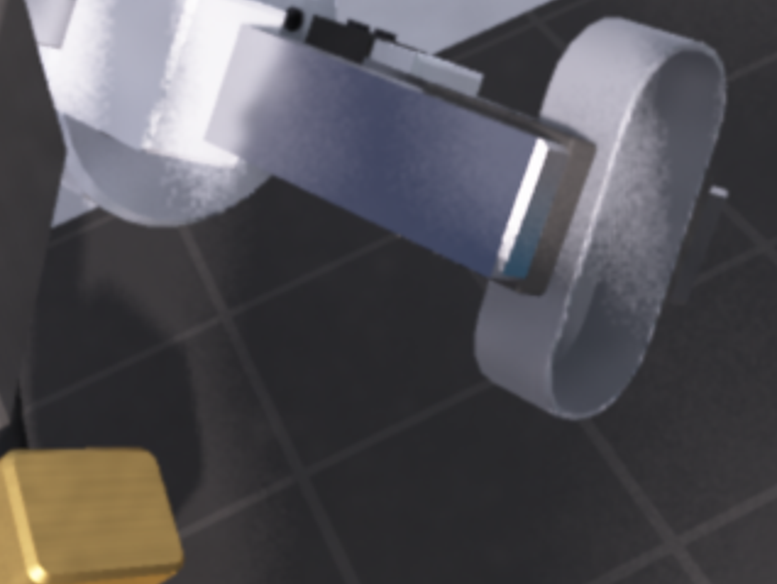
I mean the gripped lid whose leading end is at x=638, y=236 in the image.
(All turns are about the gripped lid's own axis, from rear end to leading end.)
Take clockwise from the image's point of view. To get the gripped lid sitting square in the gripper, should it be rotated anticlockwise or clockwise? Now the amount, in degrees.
clockwise, 4.5 deg
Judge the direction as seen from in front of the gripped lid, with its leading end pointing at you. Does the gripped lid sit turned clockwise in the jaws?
no
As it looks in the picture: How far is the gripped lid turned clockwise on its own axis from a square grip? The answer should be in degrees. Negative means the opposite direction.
-4.5
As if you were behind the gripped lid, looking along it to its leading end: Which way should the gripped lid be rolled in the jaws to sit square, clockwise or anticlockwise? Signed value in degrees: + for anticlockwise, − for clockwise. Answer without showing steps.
+4.5
